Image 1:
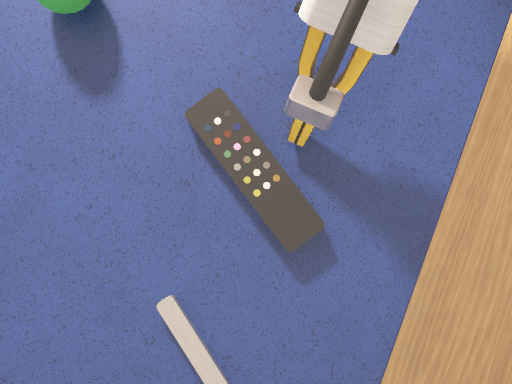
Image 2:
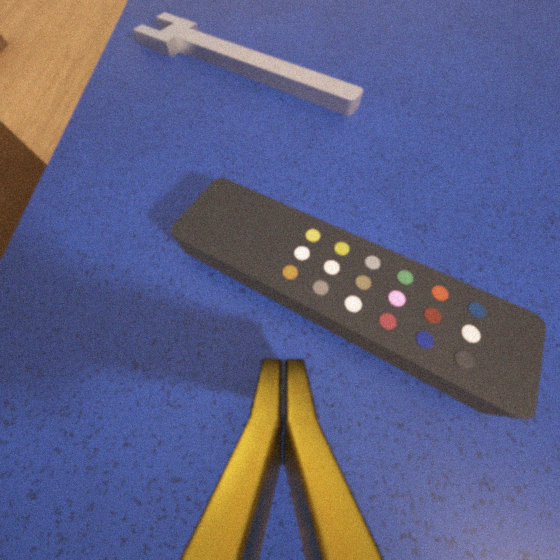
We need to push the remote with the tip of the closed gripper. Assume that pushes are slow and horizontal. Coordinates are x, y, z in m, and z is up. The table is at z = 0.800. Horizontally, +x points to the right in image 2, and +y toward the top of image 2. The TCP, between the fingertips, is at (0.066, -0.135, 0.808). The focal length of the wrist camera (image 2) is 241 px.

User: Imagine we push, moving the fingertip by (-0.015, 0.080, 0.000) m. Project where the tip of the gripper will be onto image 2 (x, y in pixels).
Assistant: (256, 228)

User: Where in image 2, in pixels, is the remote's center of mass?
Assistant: (335, 279)

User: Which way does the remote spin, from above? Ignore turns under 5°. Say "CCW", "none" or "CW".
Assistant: CW

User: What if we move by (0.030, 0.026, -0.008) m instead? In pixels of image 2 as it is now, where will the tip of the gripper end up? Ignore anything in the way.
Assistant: (342, 325)

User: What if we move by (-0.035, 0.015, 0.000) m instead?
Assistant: (207, 346)
